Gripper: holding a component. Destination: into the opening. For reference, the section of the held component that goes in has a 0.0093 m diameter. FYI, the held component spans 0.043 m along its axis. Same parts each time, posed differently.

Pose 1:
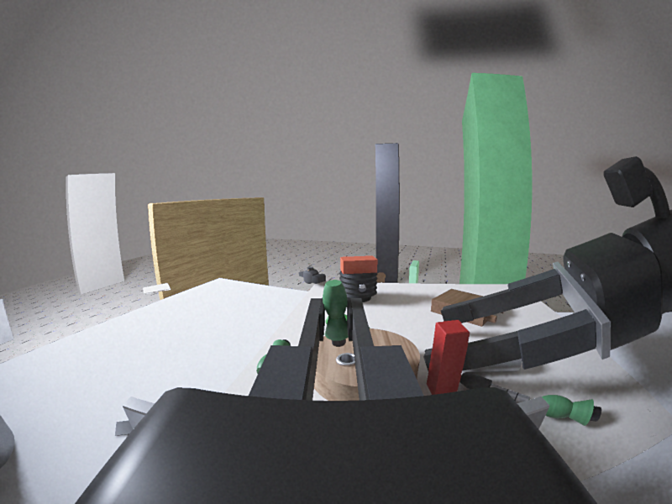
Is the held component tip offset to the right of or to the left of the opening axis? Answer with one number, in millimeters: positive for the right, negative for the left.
-5.5
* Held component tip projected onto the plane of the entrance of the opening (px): (339, 357)
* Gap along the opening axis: 11.2 mm

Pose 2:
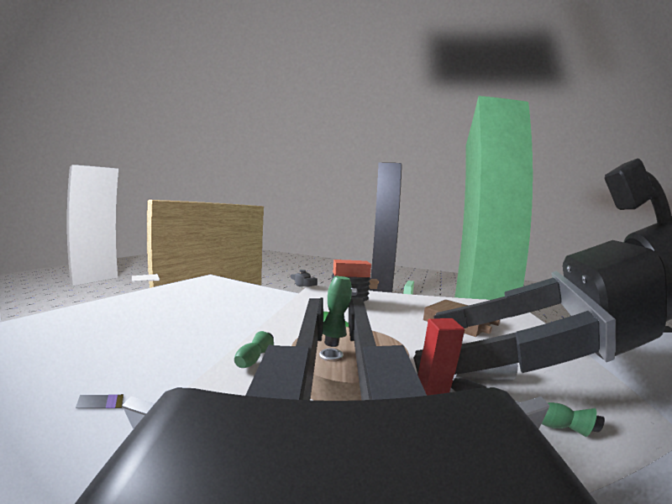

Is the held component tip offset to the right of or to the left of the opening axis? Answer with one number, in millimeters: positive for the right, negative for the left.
-0.5
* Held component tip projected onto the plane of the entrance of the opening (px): (331, 348)
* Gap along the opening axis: 3.5 mm

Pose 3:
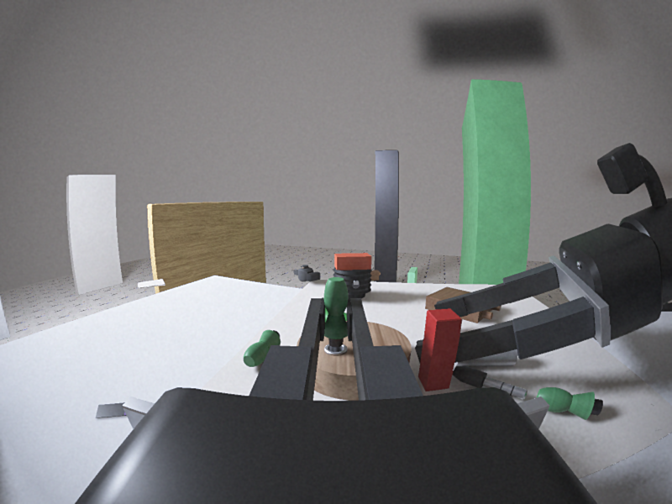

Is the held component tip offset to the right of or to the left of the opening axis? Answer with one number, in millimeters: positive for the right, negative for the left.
0.0
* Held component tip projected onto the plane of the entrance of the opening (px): (336, 347)
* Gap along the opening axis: 2.8 mm

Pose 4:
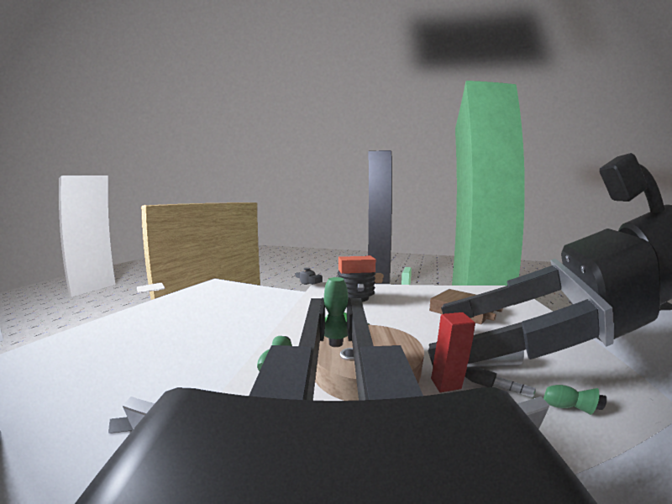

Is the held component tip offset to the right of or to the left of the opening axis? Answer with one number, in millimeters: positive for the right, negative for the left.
-9.9
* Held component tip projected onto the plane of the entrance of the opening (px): (336, 353)
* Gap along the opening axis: 6.7 mm

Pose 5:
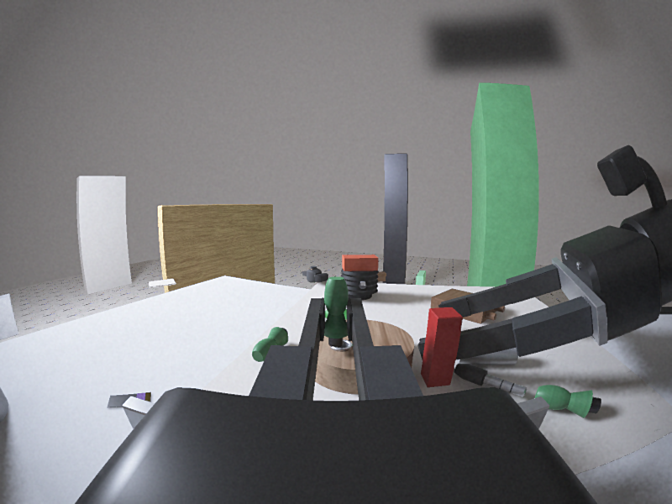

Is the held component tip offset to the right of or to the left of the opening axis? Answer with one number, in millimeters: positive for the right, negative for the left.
-3.7
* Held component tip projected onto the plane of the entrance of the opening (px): (335, 349)
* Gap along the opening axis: 4.1 mm

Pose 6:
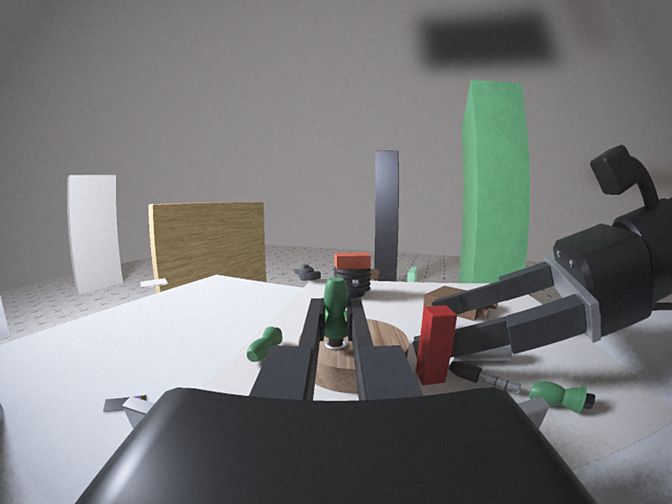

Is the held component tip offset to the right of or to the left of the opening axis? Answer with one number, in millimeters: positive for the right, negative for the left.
-0.1
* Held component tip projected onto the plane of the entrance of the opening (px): (336, 348)
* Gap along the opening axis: 3.3 mm

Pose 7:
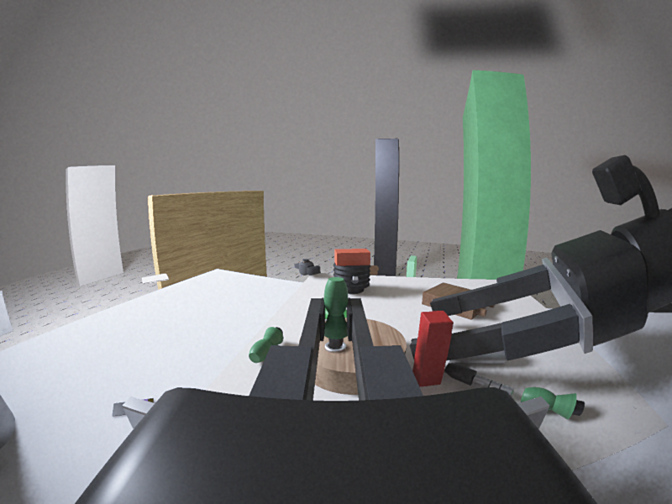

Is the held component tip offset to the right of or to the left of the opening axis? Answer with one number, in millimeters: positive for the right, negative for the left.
0.1
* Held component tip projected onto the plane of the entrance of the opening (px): (335, 354)
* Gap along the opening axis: 8.0 mm

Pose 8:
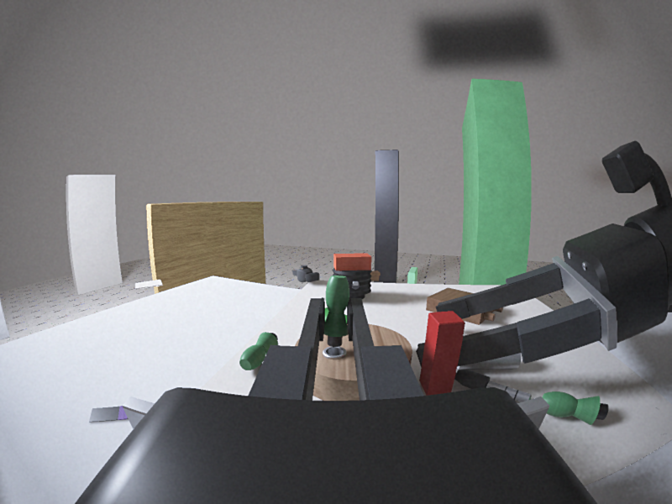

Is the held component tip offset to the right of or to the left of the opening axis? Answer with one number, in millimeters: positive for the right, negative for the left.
-0.1
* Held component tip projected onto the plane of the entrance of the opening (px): (334, 349)
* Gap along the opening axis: 3.4 mm
